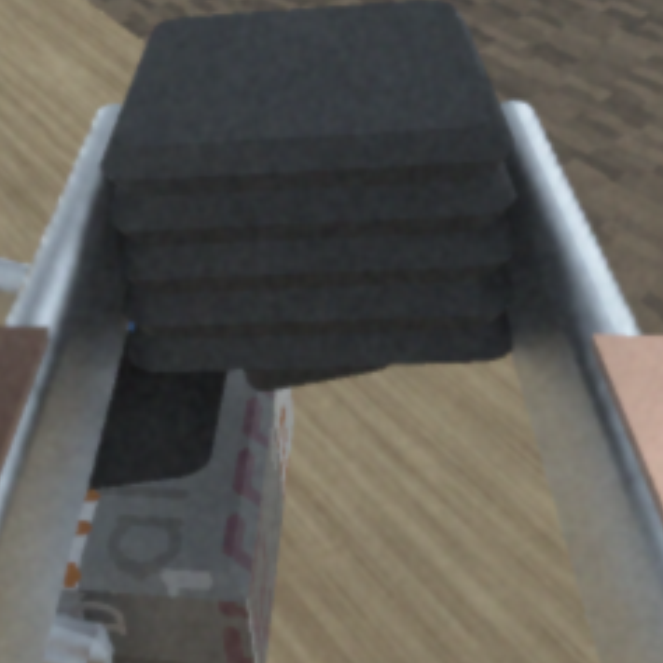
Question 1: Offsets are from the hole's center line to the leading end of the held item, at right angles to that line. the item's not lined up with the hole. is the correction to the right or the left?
to the left

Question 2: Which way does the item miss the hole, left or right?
right

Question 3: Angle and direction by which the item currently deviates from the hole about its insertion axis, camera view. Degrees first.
5° counterclockwise

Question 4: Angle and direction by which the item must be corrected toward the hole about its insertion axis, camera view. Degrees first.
5° clockwise

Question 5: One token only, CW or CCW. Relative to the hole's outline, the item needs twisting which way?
CW

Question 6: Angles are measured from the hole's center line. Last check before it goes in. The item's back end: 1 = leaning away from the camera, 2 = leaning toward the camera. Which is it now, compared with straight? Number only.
1

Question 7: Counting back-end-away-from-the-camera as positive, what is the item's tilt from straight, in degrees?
6 degrees

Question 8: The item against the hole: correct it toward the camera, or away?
away
